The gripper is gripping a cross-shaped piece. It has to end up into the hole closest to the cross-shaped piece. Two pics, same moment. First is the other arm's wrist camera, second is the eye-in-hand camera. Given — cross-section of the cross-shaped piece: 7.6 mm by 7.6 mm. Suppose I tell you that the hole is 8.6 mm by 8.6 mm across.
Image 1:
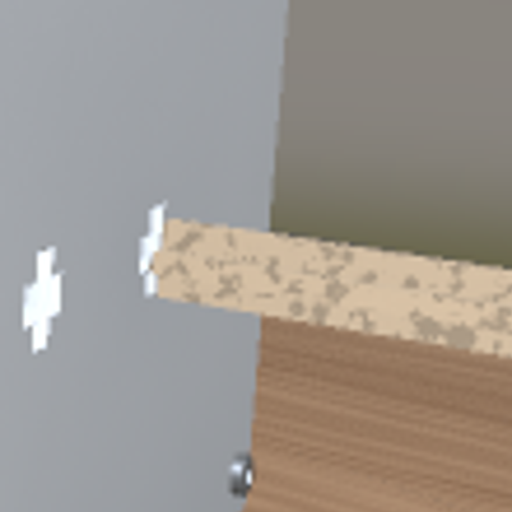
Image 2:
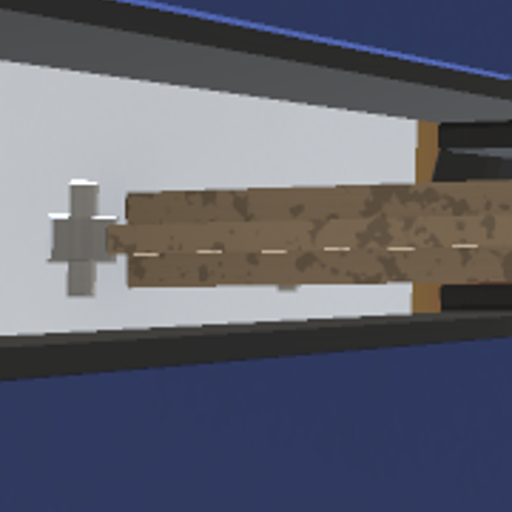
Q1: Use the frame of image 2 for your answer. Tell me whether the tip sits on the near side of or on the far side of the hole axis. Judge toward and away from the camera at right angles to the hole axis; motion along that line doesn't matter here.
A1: far side

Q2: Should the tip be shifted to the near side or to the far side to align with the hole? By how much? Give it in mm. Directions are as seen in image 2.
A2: 3.8 mm to the near side

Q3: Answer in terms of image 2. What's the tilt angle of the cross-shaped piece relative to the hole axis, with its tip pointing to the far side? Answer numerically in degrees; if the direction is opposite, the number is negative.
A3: 0

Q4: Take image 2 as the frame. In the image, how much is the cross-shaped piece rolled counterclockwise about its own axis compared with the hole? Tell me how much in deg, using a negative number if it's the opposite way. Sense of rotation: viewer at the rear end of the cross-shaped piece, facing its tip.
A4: 0

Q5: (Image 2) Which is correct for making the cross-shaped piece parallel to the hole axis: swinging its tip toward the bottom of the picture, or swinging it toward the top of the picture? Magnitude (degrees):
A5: 3° up

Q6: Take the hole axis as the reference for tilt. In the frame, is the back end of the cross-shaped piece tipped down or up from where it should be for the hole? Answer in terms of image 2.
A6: up
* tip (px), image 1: (160, 256)
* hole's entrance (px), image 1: (155, 249)
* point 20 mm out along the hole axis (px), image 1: (358, 272)
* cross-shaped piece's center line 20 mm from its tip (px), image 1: (367, 290)
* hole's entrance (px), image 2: (83, 239)
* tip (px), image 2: (131, 240)
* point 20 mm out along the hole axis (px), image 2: (312, 245)
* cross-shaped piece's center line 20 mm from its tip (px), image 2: (357, 234)
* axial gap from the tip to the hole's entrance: 1.8 mm
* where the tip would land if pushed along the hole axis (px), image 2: (111, 239)
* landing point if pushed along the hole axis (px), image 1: (143, 254)

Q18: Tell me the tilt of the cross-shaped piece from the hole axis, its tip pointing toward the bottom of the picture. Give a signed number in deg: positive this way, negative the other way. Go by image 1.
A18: -3

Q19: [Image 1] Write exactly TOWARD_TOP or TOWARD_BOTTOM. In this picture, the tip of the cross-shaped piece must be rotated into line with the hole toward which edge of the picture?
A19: TOWARD_BOTTOM
